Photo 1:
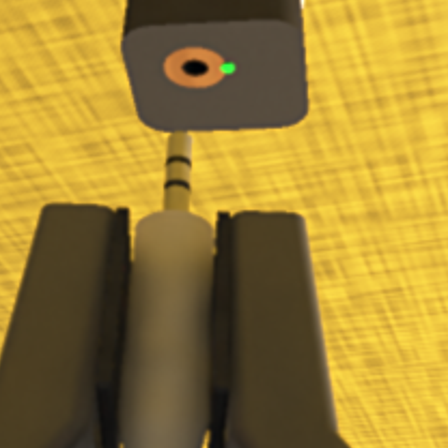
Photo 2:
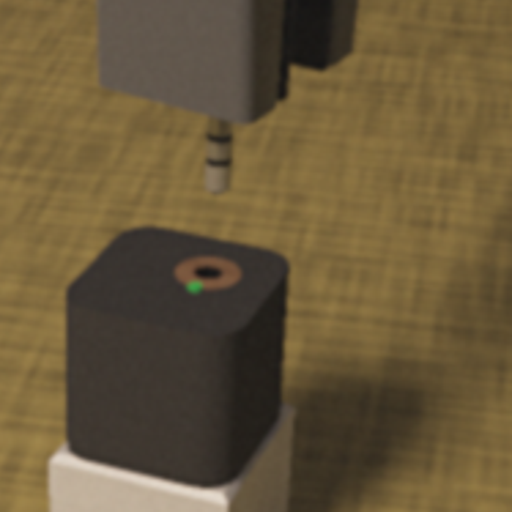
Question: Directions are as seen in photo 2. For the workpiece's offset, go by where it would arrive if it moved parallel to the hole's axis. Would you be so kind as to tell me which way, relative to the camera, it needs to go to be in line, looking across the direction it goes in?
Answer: Toward the camera

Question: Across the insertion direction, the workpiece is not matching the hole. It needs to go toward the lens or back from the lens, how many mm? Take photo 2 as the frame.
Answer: Toward the lens, 1 mm.

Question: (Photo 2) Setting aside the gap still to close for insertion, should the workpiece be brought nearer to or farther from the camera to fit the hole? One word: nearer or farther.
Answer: nearer

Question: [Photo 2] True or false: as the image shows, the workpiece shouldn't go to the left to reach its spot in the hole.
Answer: False

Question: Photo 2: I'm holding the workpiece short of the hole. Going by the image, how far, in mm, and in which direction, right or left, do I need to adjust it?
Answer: 1 mm, left
